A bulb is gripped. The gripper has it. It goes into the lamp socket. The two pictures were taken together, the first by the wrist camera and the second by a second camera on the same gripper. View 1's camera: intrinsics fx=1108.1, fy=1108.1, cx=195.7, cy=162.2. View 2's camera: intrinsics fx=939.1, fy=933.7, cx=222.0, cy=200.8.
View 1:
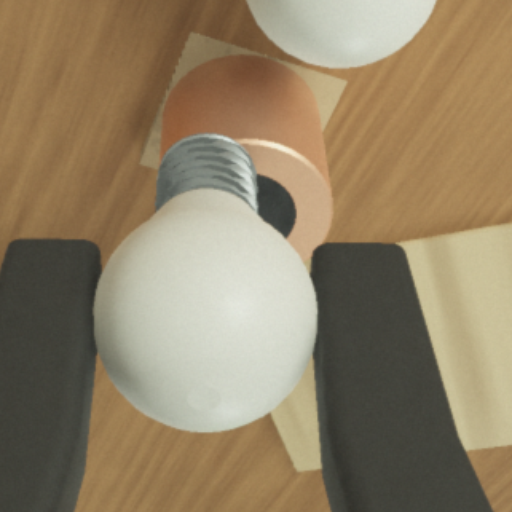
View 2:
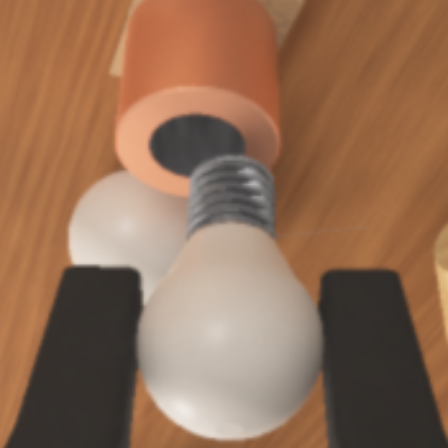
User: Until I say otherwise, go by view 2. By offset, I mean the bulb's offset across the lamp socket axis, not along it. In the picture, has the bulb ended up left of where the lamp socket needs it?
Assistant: No
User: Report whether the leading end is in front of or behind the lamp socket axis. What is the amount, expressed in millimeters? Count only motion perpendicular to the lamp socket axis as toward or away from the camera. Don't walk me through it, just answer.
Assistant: 6.5 mm behind
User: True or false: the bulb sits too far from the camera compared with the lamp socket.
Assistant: True
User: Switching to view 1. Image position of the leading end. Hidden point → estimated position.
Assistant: (206, 171)
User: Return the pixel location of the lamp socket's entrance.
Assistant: (244, 215)
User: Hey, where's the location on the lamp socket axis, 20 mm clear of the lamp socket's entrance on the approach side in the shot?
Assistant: (247, 325)
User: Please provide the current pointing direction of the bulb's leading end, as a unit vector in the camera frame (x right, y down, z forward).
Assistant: [0.01, -0.56, 0.83]
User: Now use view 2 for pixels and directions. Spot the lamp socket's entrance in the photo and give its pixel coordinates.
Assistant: (197, 147)
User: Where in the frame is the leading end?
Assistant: (232, 180)
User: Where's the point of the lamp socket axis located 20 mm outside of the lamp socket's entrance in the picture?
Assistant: (191, 271)
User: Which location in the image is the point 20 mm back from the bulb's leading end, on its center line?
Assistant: (230, 302)
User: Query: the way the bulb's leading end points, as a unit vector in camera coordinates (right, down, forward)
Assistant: [0.02, -0.78, 0.63]
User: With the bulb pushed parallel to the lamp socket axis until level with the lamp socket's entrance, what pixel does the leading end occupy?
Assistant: (232, 179)
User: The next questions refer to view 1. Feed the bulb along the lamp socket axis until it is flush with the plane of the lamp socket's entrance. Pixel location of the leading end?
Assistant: (206, 170)
